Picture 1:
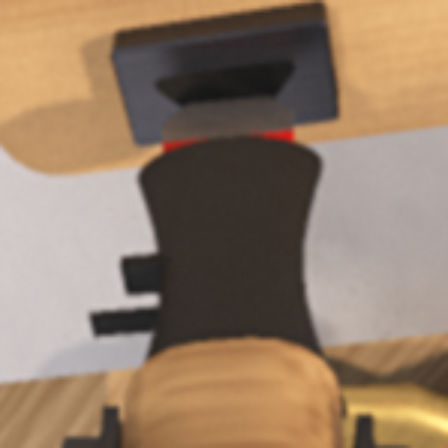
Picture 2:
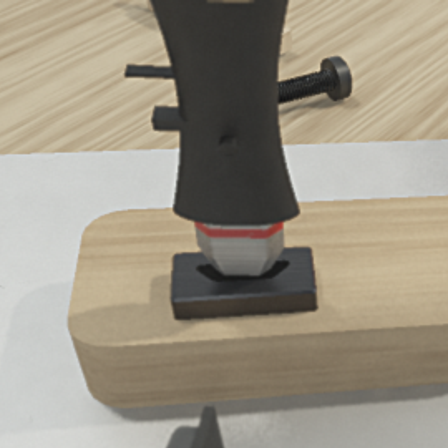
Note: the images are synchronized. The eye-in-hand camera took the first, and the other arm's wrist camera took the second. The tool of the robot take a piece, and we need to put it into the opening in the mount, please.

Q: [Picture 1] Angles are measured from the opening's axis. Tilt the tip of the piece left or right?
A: Right
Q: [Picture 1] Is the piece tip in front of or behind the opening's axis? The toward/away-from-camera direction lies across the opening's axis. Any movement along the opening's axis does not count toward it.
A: behind
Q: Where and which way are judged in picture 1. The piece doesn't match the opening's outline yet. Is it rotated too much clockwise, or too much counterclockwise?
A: It's rotated too much clockwise.
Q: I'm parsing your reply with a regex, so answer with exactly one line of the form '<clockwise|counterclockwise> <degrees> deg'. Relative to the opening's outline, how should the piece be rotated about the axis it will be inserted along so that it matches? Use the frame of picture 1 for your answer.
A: counterclockwise 4 deg
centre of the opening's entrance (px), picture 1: (226, 88)
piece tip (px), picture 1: (228, 109)
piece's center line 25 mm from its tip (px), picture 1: (231, 250)
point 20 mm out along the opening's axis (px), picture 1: (221, 196)
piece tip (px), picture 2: (242, 270)
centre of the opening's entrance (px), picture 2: (243, 271)
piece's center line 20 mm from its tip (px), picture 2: (233, 165)
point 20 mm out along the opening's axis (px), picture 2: (230, 167)
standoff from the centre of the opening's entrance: 1.5 mm
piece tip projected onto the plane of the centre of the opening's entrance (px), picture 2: (243, 277)
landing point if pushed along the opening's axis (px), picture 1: (229, 101)
